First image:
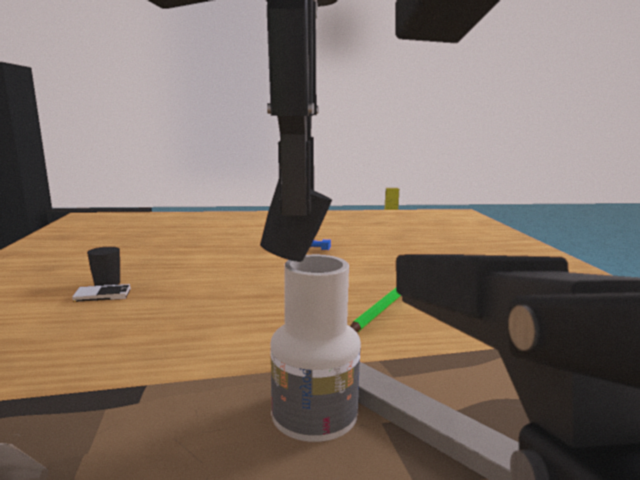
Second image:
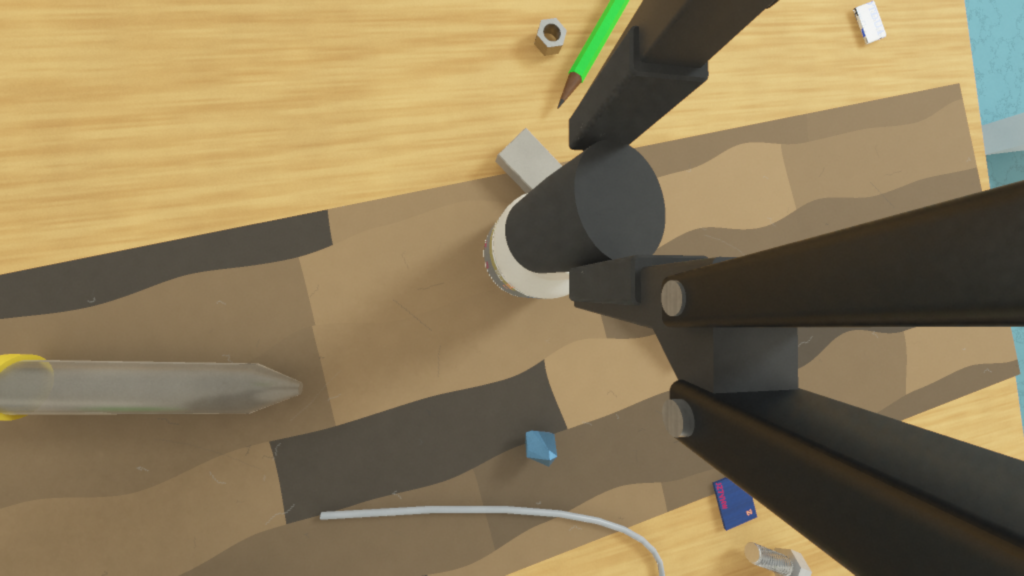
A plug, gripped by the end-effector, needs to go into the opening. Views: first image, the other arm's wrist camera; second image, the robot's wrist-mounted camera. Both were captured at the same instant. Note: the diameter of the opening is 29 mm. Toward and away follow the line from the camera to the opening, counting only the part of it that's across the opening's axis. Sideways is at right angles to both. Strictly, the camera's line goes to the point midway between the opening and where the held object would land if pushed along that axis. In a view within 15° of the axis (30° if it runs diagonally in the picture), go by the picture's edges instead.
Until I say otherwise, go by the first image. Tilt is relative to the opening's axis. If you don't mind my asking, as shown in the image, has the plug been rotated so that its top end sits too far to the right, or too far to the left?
Its top end sits 21° too far to the right.
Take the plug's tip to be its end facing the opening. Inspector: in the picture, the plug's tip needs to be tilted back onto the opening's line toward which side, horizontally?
Right
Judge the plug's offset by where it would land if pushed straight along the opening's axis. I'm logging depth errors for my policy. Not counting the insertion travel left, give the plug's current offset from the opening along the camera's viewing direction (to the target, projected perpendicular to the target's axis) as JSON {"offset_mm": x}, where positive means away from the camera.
{"offset_mm": -3.2}
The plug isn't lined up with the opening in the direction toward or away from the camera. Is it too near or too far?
Too near
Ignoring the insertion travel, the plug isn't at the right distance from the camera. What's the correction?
Move it farther from the camera.
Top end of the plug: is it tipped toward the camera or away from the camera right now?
away
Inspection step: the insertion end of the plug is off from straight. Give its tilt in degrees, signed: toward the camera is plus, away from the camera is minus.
4°
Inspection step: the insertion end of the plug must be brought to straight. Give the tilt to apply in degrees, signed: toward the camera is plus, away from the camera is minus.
-4°
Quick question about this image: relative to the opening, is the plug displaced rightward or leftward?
It's displaced leftward.
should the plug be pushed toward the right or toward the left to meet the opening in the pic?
toward the right
